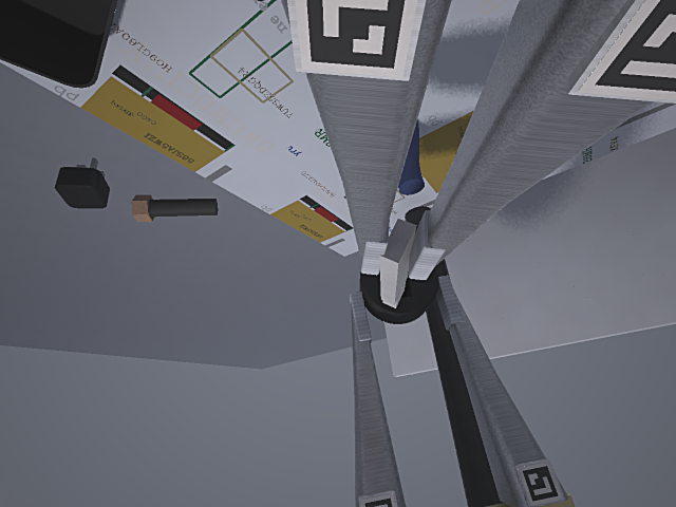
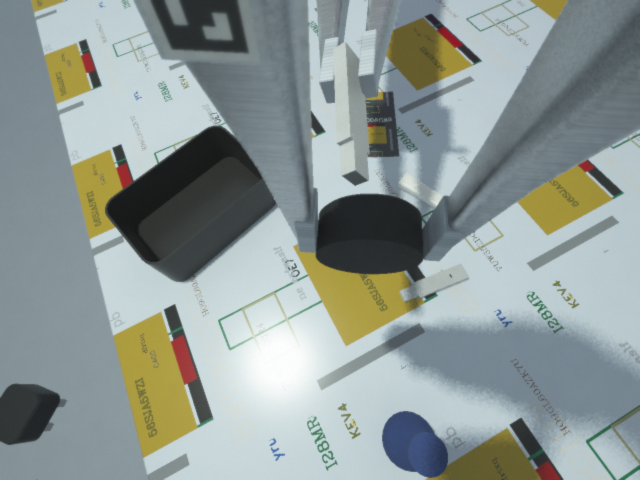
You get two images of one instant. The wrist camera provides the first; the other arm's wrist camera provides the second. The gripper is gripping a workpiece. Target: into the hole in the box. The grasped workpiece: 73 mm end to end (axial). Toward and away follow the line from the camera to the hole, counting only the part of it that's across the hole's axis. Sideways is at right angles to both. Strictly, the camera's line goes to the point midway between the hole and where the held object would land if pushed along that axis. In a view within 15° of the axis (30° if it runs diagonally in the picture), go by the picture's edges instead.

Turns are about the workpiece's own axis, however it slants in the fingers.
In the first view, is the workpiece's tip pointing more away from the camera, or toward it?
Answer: away
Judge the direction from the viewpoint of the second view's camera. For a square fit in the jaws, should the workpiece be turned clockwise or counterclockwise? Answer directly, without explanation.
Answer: clockwise
